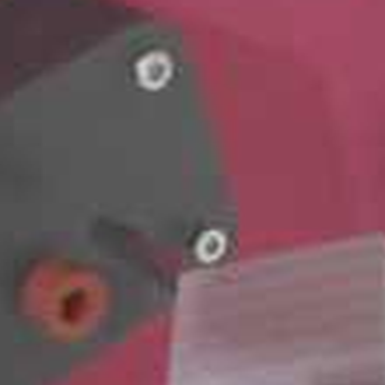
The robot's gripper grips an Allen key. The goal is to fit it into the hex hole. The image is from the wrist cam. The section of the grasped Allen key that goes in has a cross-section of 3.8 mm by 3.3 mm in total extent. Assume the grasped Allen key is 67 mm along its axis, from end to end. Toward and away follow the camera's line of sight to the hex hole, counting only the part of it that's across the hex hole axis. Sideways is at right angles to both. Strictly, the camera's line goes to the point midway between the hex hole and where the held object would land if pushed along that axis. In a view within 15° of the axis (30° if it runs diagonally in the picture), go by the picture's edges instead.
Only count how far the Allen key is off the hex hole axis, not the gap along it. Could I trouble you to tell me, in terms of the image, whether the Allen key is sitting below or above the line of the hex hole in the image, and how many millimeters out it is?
Above, 8 mm
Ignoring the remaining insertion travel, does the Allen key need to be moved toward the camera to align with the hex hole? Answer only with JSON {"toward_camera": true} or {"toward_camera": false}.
{"toward_camera": false}
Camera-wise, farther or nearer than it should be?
Nearer
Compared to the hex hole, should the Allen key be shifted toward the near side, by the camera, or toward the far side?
Toward the far side, 6 mm.
